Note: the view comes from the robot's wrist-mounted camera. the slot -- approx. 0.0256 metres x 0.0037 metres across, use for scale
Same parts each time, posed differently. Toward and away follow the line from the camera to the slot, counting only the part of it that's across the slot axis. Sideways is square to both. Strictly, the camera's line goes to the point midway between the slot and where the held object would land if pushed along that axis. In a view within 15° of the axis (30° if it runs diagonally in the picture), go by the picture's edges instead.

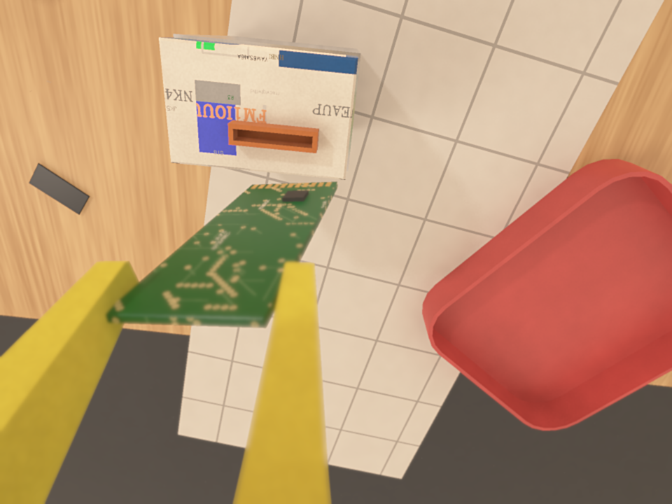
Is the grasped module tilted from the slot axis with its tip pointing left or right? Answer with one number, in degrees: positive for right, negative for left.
7

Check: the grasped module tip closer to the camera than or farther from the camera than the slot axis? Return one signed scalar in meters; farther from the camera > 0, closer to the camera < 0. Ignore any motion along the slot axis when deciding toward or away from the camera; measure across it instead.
0.000
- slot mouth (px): (272, 138)
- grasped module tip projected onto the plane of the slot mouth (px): (304, 158)
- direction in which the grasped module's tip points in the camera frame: [0.16, -0.44, 0.88]
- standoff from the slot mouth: 0.028 m

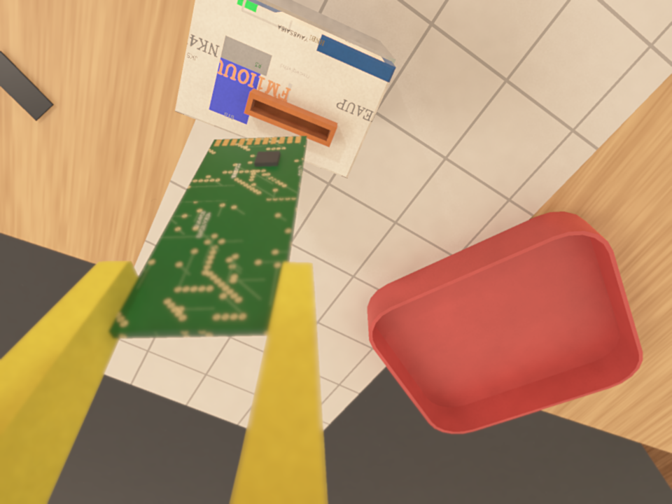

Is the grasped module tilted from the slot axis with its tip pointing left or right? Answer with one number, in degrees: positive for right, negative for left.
-5
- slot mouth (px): (290, 120)
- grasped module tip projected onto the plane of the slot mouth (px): (277, 114)
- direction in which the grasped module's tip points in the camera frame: [0.01, -0.65, 0.76]
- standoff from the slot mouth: 0.028 m

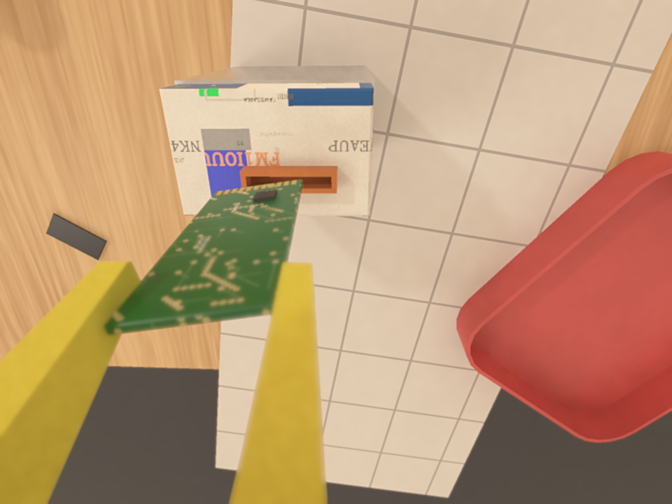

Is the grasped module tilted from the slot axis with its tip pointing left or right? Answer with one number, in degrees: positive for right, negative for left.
-1
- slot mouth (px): (288, 182)
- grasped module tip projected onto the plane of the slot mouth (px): (267, 174)
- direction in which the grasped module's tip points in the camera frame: [-0.02, -0.43, 0.90]
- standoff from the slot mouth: 0.012 m

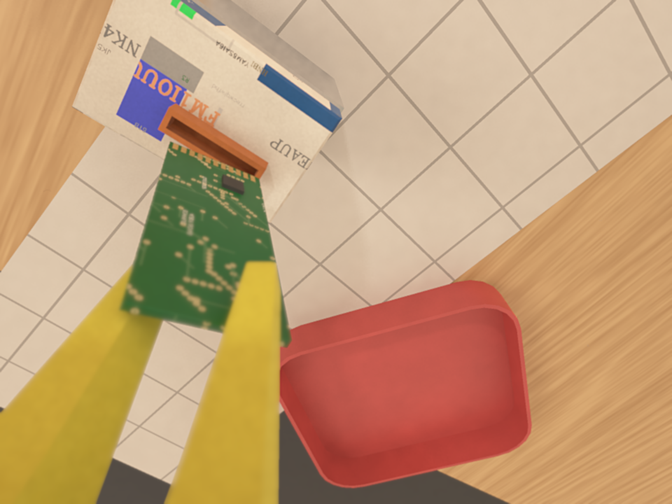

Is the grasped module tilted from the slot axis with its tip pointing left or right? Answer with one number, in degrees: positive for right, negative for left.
-11

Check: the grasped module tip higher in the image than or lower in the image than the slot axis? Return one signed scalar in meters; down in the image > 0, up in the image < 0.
0.002
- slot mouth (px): (213, 149)
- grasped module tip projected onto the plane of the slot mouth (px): (220, 156)
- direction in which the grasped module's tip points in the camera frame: [-0.23, -0.54, 0.81]
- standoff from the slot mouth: 0.006 m

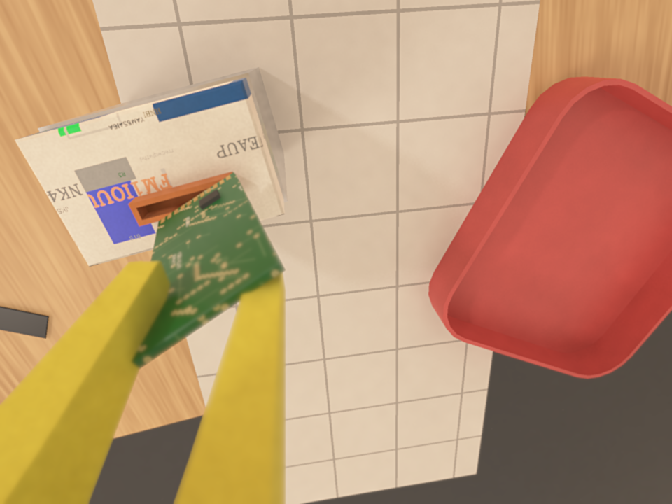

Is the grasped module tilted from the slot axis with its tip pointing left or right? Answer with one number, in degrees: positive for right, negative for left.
-8

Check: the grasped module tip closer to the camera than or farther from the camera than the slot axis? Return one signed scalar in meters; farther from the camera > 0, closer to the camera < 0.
-0.005
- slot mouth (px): (184, 201)
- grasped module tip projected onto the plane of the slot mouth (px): (201, 193)
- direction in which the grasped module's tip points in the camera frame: [-0.32, -0.37, 0.87]
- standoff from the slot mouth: 0.004 m
